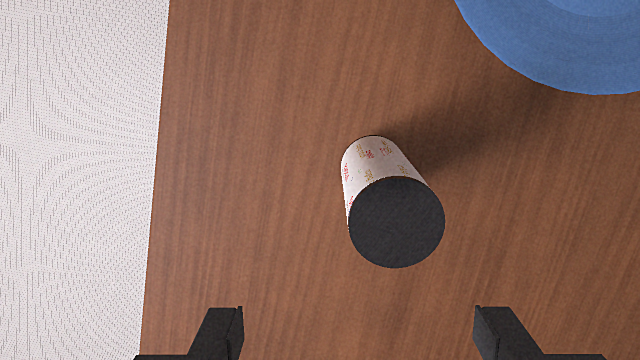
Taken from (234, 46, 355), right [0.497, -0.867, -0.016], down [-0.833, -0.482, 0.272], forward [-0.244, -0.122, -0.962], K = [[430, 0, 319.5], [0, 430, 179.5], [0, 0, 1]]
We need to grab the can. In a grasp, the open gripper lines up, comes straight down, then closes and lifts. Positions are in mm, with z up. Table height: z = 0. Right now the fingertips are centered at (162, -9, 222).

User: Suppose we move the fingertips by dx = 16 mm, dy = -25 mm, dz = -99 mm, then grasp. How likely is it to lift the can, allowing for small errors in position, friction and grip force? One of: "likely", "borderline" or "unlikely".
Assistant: likely
